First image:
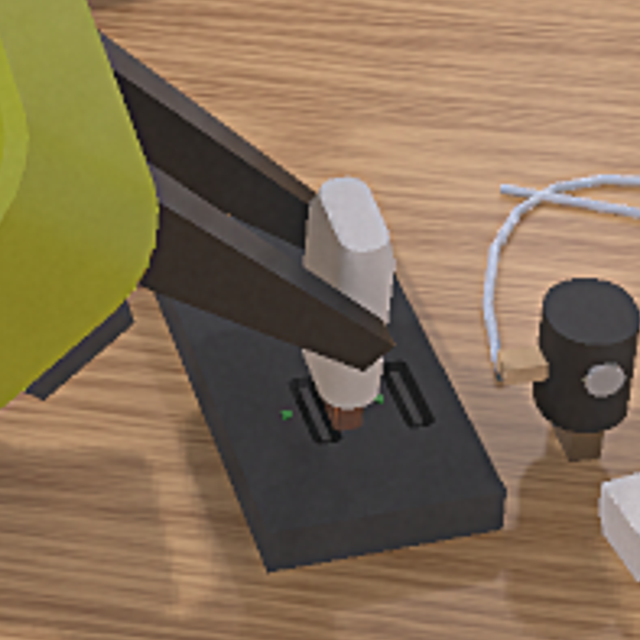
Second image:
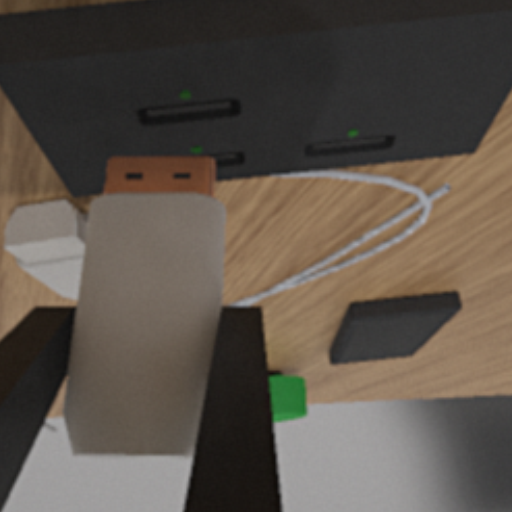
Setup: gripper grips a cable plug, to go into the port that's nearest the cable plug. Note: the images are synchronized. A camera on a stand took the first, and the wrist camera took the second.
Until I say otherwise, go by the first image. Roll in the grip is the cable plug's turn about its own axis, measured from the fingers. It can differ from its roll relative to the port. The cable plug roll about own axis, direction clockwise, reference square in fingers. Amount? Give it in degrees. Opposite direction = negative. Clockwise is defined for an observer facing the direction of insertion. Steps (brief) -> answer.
Across its tip, its midline runs from (320, 395) to (348, 390)
Square in the fingers, that would run from (320, 395) to (348, 390)
So it's rolled about 0°
So: 0
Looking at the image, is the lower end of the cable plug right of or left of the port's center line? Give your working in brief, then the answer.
Tip at (334, 393), port at (315, 410)
Gap along the axis ≈ 9.3 mm
Pushed straight in, it lands at (332, 427)
Its miss has a component of 18.2 px right
Scale that way ≈ 5.18 px/mm
Offset = 18.2 / 5.18 = 3.5 mm
So: Right
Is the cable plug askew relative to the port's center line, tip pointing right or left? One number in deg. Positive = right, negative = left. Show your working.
Tip at (334, 393)
30 mm back along its center line: (345, 287)
If it were straight, that would be at (340, 274)
The difference has a component of 5.5 px right
At about 5.46 px/mm, that's 5.5 / 5.46 = 1.0 mm
Its tail end leans asin(1.0 / 30) = 2° that way, so its tip points left
So: -2
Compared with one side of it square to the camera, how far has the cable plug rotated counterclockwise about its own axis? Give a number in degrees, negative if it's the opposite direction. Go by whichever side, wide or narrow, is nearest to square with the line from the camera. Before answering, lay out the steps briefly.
Across its tip, its midline runs from (320, 395) to (348, 390)
Square to the camera, that would run from (319, 391) to (349, 394)
So it's rolled about 22° counterclockwise
So: 22
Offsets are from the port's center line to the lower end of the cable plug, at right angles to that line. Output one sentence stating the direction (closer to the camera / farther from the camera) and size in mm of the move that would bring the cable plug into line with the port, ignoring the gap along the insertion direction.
Move it 4.8 mm farther from the camera.
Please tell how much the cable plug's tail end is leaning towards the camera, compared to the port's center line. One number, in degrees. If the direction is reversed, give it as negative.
6
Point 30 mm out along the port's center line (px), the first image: (320, 294)
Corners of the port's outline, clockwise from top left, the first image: (286, 380), (314, 375), (344, 440), (315, 445)
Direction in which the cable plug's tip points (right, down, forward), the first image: [0.02, 0.70, 0.71]
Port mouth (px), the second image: (189, 112)
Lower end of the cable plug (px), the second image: (162, 163)
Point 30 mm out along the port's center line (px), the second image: (200, 264)
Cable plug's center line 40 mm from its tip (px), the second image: (143, 390)
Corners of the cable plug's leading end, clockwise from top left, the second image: (106, 156), (213, 155), (216, 171), (113, 171)
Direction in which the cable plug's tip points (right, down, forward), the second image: [0.01, -0.91, 0.42]
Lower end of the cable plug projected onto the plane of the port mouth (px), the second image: (160, 121)
